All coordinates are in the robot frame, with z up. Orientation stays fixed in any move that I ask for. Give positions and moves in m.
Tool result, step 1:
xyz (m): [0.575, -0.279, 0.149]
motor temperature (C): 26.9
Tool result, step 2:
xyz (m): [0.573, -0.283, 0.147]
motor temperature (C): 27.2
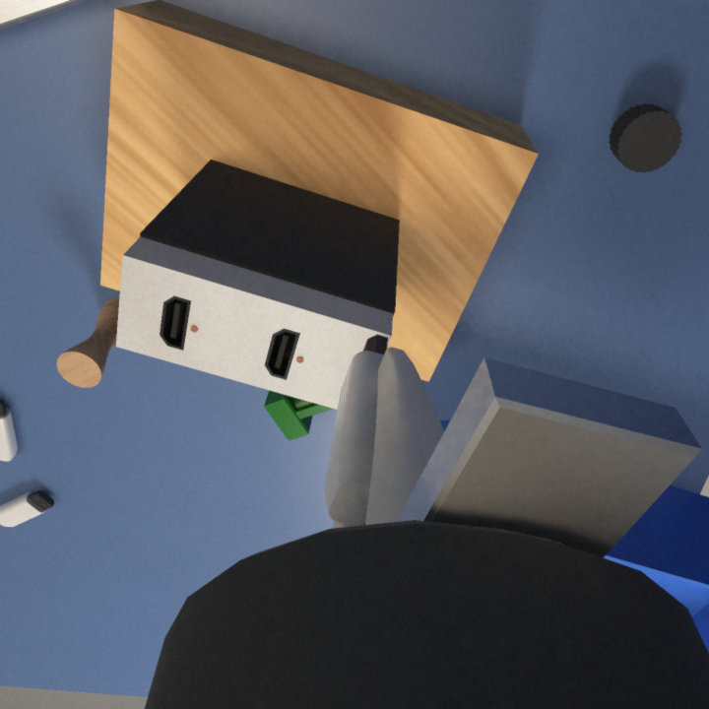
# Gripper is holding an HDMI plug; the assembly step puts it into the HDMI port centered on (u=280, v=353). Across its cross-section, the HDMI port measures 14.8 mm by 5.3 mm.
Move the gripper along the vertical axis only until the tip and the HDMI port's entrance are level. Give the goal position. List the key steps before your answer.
Now at [0.573, -0.283, 0.147]
Move by [0.000, 0.000, -0.011]
x: 0.573 + 0.000 = 0.573
y: -0.283 + 0.000 = -0.283
z: 0.147 - 0.011 = 0.136
So: [0.573, -0.283, 0.136]

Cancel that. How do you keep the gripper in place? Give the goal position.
[0.573, -0.283, 0.147]
